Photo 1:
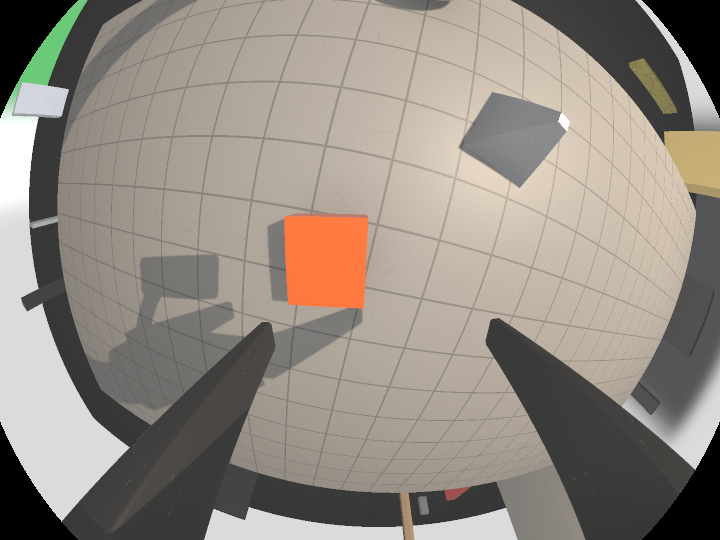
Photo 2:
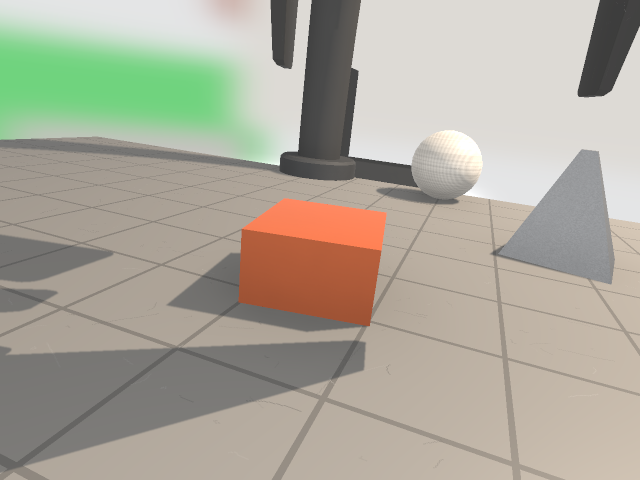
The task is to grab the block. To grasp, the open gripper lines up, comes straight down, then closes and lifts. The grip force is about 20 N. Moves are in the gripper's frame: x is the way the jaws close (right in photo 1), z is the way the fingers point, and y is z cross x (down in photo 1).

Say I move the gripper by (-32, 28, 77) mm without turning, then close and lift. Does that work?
No.

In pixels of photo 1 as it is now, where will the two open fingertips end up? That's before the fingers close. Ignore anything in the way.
(271, 311) and (397, 313)

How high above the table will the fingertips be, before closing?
10 mm
